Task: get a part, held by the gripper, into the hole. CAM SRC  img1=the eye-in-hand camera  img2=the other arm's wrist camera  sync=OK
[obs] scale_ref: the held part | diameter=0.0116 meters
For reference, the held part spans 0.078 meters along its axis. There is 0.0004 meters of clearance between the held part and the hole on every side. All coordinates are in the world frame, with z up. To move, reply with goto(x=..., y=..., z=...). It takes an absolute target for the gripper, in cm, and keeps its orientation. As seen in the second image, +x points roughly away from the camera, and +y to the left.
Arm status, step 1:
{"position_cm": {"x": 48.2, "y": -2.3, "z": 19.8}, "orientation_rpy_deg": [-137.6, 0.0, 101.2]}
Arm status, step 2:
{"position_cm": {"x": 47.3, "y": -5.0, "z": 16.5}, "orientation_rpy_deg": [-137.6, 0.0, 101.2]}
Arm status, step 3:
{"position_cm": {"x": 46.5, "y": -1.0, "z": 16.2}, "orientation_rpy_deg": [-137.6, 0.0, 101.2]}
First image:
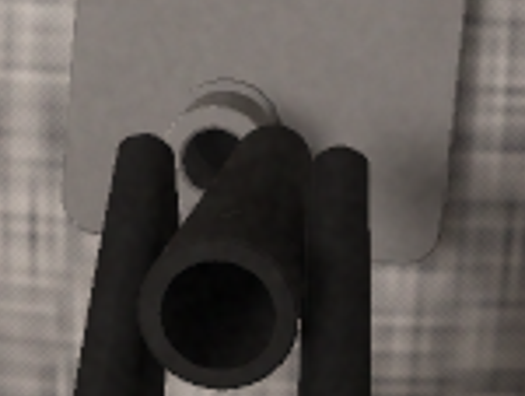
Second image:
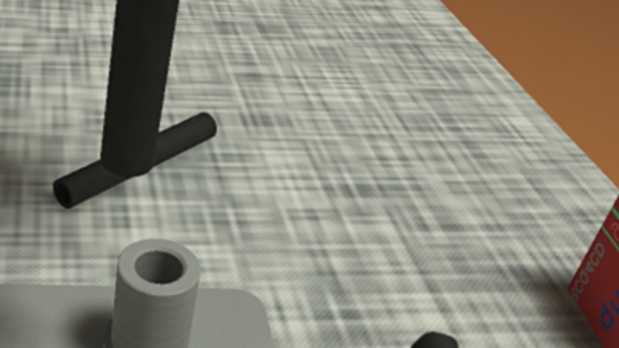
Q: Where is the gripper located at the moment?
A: {"x": 46.5, "y": -1.0, "z": 16.2}
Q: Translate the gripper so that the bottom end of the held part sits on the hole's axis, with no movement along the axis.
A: goto(x=47.4, y=-2.0, z=16.2)
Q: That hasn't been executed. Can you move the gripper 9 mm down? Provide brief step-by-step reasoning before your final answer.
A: Now at {"x": 46.5, "y": -1.0, "z": 16.2}
Move by {"x": 0.0, "y": 0.0, "z": -0.9}
x: 46.5 + 0.0 = 46.5
y: -1.0 + 0.0 = -1.0
z: 16.2 - 0.9 = 15.3
Final answer: goto(x=46.5, y=-1.0, z=15.3)
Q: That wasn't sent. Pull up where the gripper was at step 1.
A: {"x": 48.2, "y": -2.3, "z": 19.8}
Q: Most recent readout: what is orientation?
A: [-137.6, 0.0, 101.2]
